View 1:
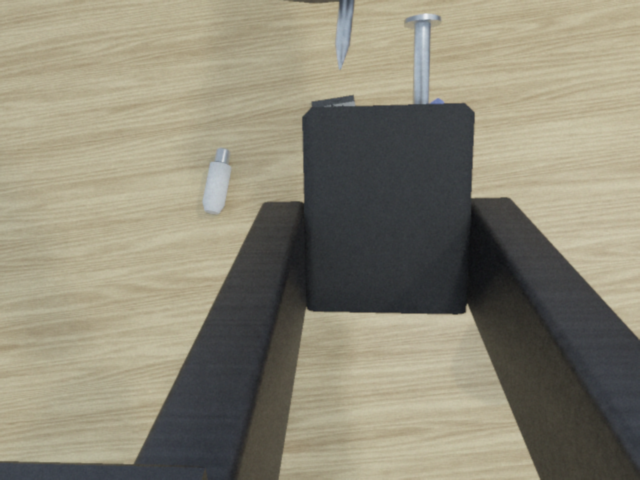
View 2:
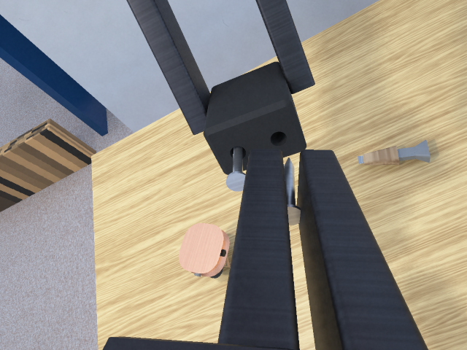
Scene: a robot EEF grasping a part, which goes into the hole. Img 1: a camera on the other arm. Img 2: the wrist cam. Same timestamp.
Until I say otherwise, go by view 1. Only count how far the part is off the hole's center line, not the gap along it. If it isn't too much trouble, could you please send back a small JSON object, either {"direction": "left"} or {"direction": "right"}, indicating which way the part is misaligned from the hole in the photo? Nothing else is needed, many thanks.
{"direction": "left"}
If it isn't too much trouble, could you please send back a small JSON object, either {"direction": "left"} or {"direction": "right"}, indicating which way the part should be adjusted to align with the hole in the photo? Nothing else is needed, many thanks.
{"direction": "right"}
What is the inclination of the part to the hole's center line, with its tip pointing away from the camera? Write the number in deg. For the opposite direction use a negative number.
-1.3
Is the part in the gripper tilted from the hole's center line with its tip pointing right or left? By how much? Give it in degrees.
Left, 6.8°
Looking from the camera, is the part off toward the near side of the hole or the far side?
Far side
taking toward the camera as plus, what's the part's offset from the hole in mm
-3 mm
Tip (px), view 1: (339, 69)
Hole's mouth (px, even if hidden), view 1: (347, 110)
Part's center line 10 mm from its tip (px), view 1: (344, 24)
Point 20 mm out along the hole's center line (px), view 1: (346, 18)
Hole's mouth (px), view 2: (278, 138)
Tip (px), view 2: (288, 157)
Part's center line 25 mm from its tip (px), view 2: (289, 207)
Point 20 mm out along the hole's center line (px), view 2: (284, 169)
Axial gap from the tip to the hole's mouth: 10 mm
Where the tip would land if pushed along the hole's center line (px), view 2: (285, 144)
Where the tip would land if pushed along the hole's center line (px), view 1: (340, 112)
